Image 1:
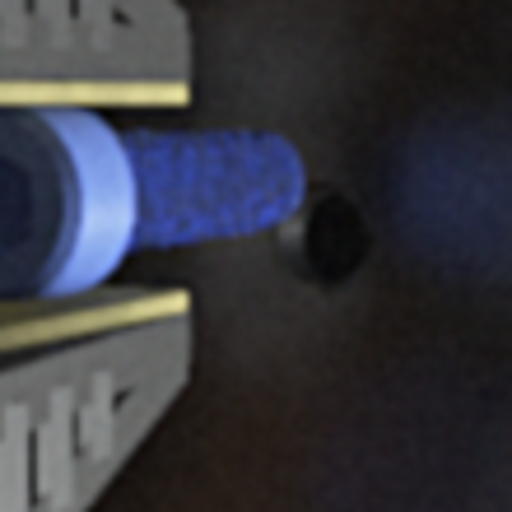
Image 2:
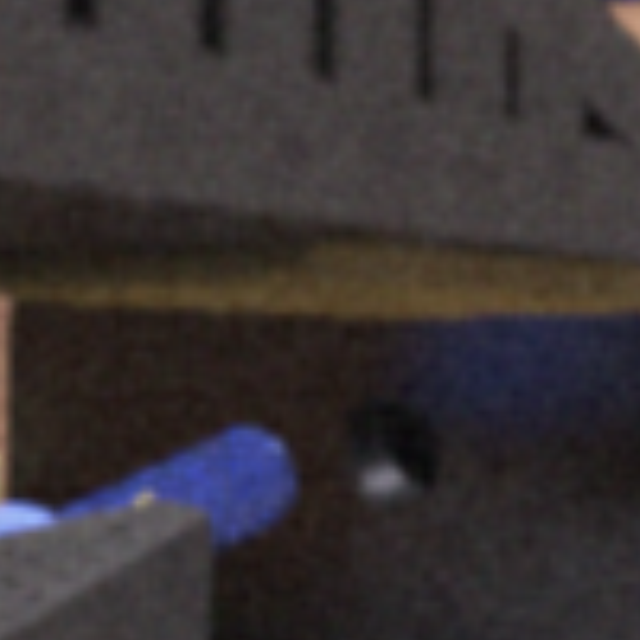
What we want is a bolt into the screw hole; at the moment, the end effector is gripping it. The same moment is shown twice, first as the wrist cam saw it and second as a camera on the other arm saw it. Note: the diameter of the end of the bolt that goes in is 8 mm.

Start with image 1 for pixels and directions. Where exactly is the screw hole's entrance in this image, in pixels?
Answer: (320, 238)

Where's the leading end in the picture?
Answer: (260, 179)

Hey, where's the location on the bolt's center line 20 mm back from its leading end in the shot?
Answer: (128, 191)

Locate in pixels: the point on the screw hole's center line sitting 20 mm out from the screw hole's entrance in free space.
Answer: (209, 242)

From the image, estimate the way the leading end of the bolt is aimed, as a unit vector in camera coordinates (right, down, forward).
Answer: [0.51, -0.02, 0.86]

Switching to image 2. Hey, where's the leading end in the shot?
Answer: (252, 476)

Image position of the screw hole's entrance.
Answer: (389, 454)

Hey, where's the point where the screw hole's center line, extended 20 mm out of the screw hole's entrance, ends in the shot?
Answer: (245, 520)

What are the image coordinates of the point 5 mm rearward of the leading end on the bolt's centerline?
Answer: (218, 494)

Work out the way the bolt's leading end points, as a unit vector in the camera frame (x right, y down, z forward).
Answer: [0.43, -0.28, 0.86]

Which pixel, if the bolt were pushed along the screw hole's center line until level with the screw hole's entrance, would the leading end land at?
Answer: (339, 438)

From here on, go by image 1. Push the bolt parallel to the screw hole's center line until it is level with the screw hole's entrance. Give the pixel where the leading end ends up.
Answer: (323, 181)

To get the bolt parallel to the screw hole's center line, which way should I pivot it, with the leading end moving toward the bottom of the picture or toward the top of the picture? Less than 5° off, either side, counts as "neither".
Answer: neither

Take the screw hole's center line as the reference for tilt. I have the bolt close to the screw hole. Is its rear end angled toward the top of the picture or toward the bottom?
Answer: Bottom

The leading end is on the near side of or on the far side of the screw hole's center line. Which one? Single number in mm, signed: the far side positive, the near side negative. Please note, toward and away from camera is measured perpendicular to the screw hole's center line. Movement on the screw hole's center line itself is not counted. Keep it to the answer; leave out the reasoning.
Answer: 0

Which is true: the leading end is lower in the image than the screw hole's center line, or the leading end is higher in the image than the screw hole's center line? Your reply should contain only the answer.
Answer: Higher

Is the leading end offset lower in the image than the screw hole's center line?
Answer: No

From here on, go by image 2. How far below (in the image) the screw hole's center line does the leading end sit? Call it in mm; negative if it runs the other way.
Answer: -3
